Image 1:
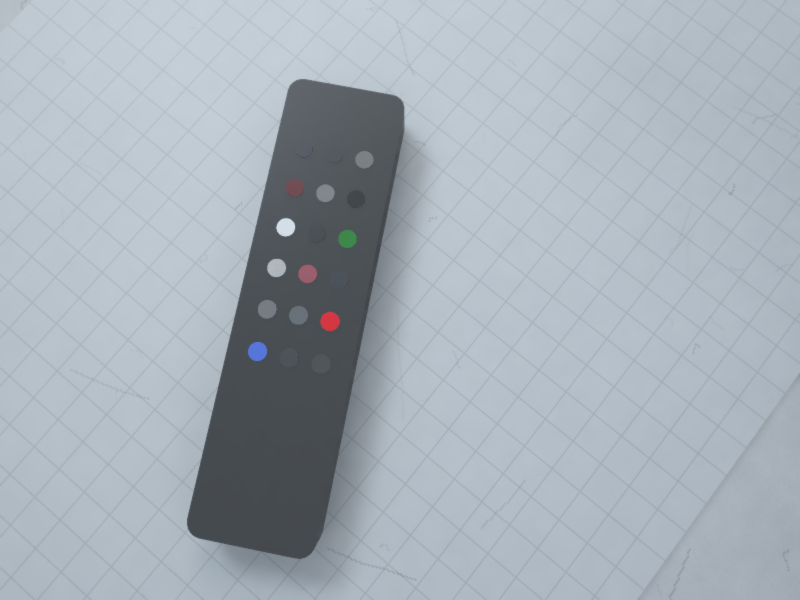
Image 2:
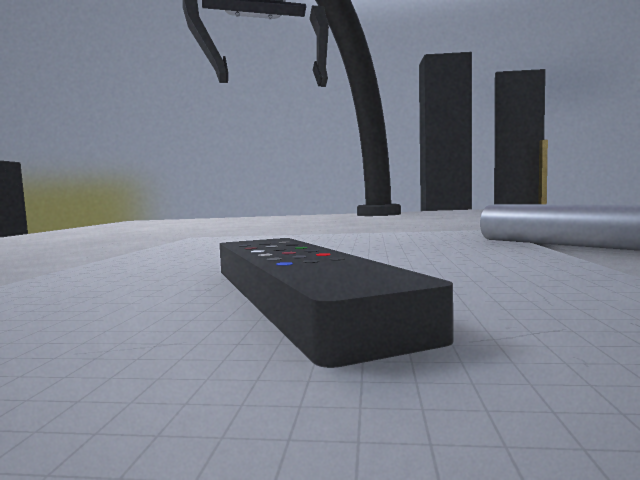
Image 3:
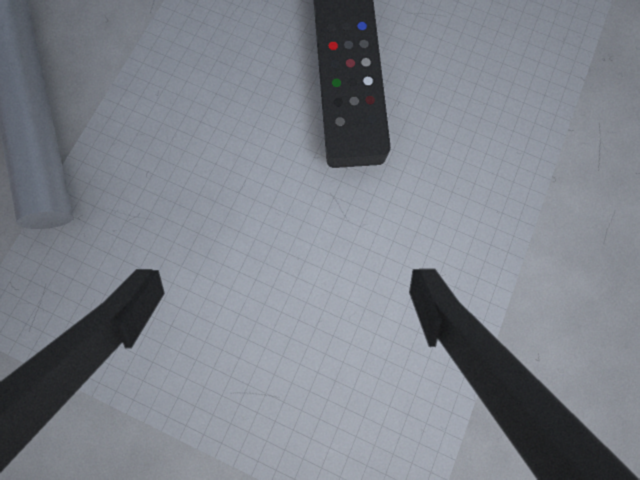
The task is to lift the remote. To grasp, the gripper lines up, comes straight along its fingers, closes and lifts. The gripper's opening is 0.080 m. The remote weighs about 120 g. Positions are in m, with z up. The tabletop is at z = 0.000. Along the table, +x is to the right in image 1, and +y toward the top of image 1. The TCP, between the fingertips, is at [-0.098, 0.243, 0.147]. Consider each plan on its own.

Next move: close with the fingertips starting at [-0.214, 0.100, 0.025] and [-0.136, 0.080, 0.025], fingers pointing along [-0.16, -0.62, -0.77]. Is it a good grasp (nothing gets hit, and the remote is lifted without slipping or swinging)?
No

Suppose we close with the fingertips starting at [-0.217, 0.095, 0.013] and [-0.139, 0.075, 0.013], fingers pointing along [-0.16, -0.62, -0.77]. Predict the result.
It's held firmly, and lifts cleanly.

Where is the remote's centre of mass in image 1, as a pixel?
[305, 308]

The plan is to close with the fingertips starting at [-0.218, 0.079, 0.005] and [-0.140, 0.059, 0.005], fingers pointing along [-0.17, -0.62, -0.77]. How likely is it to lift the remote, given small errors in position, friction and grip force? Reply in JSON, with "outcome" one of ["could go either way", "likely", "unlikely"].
{"outcome": "likely"}

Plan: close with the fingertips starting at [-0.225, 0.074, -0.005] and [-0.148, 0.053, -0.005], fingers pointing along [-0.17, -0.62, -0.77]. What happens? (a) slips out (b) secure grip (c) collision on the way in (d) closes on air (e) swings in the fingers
c

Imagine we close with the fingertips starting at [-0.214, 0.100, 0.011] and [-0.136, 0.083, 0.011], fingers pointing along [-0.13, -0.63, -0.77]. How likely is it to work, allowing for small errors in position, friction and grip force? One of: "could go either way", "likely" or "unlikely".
likely

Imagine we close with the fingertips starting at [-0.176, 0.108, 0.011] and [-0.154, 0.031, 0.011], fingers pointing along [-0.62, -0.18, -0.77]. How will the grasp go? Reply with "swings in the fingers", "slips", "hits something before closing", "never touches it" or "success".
hits something before closing

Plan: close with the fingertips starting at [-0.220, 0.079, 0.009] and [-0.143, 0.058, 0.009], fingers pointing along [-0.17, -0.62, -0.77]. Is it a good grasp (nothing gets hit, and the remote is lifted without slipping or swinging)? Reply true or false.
true

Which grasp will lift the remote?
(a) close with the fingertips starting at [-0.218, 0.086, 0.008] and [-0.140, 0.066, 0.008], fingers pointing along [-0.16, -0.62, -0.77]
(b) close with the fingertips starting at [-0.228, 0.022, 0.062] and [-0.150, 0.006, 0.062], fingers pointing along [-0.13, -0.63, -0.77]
(a)

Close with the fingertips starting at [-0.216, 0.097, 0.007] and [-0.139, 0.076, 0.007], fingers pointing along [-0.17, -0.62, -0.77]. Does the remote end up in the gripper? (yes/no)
yes

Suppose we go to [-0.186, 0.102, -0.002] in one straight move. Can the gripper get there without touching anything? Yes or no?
No
